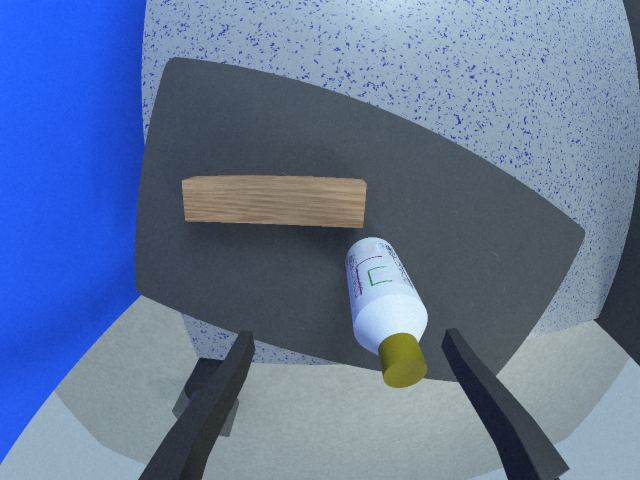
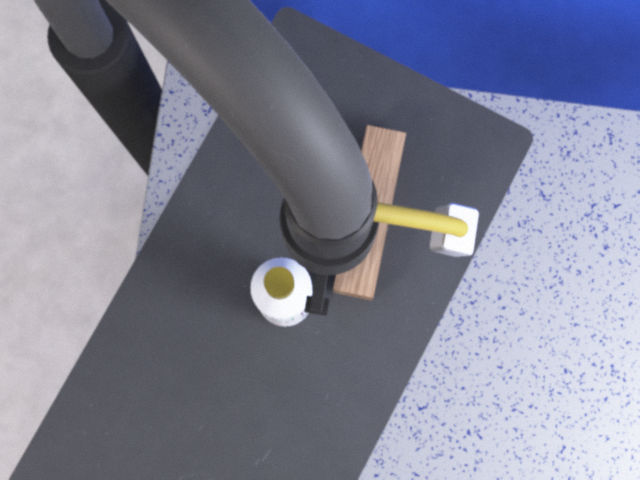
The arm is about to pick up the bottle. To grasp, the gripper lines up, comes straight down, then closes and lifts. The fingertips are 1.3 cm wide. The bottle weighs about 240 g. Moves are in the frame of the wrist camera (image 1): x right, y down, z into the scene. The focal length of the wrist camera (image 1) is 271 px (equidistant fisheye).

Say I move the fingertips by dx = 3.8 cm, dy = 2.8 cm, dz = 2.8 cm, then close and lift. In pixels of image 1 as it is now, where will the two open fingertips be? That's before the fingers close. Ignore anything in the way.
(328, 368) and (471, 357)

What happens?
It's held firmly, and lifts cleanly.

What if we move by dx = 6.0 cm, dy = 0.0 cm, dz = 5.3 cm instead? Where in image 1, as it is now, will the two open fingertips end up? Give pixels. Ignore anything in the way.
(359, 313) and (482, 306)

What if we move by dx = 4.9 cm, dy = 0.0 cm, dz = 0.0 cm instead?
(352, 342) and (514, 327)

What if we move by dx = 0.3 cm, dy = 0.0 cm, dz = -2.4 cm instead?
(248, 361) and (471, 354)

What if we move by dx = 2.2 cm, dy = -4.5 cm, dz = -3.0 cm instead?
(289, 252) and (521, 251)
